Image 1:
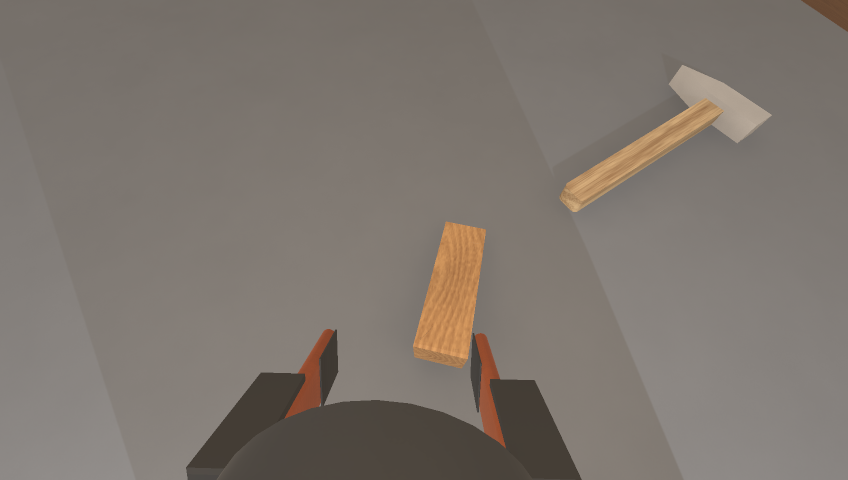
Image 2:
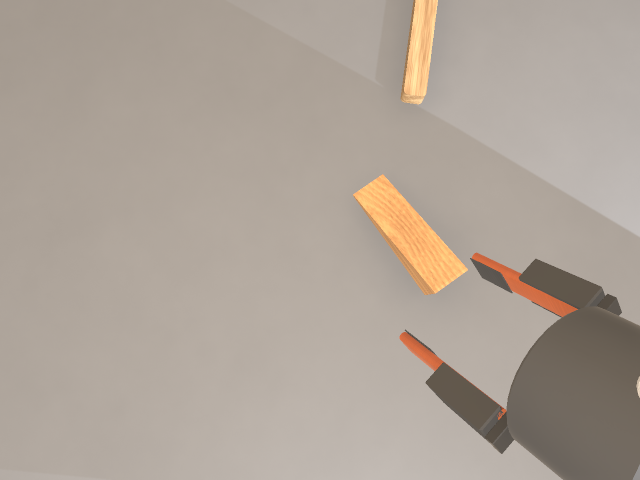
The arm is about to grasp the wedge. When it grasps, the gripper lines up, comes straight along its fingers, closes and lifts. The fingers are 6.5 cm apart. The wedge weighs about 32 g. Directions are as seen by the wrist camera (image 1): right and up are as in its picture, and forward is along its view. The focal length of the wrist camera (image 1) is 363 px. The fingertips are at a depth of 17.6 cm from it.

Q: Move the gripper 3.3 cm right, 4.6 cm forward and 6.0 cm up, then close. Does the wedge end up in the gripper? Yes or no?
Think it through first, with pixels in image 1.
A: Open fingertips: (409, 229) and (516, 232)
Their height above the table: 3.7 cm
Way in: clear.
Between the pads: nothing. They close 1.7 cm to the side of it.
Answer: No

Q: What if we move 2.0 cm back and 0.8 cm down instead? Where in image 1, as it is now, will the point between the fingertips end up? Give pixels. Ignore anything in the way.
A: (401, 385)

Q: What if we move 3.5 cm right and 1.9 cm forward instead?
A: (471, 341)
